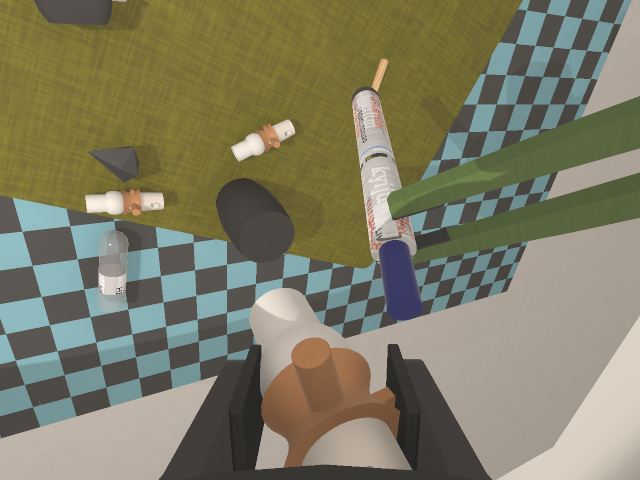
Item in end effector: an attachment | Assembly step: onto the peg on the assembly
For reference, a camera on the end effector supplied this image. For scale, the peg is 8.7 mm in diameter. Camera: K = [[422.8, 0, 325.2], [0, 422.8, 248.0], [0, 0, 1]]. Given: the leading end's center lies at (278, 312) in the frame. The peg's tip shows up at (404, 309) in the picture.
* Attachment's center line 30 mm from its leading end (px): (328, 414)
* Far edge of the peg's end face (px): (403, 320)
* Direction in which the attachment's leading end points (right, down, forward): [-0.37, -0.46, 0.81]
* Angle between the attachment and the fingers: 25°
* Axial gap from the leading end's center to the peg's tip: 4.7 mm
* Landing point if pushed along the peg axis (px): (280, 297)

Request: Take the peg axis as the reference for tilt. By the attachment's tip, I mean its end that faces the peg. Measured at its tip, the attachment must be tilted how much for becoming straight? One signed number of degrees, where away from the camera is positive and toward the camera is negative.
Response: -10°

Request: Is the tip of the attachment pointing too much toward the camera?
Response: No

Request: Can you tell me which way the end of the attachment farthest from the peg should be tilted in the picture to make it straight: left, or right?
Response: Left

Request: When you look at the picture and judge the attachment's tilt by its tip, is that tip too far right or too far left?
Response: The tip is too far left.

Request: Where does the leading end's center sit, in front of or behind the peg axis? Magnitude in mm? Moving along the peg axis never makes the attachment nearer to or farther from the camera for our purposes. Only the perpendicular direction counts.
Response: In front, 6.0 mm

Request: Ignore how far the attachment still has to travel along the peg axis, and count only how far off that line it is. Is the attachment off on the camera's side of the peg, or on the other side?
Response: the camera's side
